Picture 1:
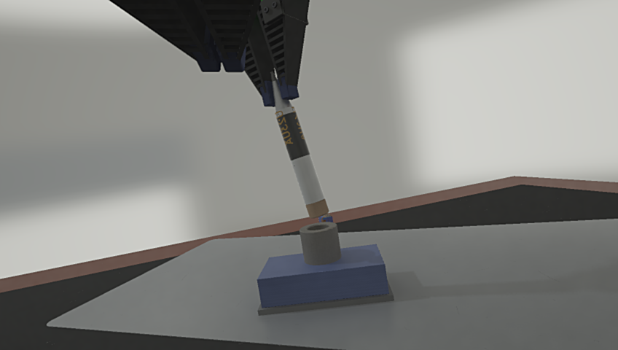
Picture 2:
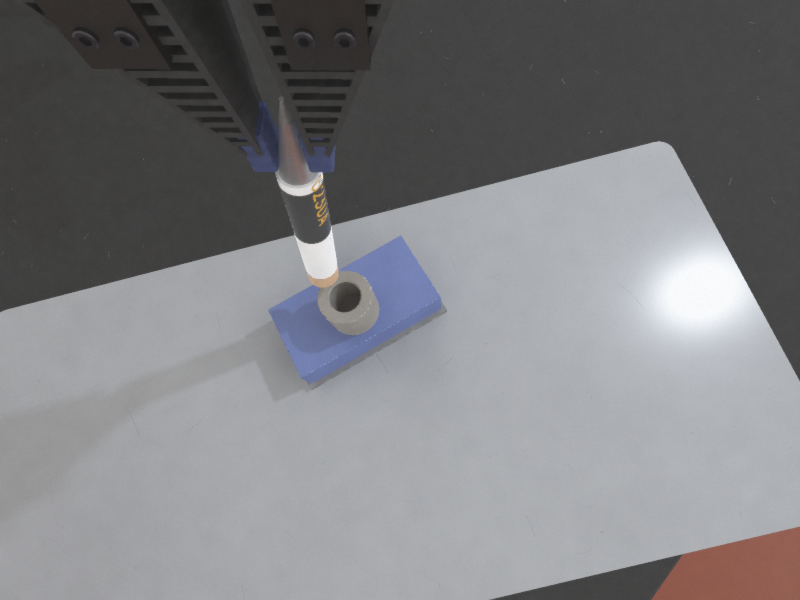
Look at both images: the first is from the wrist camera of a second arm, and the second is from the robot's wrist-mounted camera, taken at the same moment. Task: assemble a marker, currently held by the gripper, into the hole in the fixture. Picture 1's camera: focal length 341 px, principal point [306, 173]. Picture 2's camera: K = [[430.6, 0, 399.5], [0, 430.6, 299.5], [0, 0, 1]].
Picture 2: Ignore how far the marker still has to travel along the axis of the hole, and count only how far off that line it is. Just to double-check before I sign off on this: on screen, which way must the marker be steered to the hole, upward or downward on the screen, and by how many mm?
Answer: Downward, 8.9 mm

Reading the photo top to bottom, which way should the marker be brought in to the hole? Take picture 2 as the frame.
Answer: Toward the bottom

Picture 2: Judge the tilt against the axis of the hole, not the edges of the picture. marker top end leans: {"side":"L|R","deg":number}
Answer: {"side":"R","deg":9}

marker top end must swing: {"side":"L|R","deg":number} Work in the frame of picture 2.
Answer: {"side":"L","deg":9}

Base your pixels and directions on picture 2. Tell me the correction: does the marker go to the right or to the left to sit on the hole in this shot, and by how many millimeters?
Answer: To the right, 9.3 millimeters

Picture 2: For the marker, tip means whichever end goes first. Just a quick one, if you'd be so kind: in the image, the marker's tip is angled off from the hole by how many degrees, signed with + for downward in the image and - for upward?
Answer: +4°

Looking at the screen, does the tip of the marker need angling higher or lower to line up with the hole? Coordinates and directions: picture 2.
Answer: Higher

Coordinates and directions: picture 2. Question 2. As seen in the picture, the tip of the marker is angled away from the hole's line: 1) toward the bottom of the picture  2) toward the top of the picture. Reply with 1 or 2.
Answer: 1
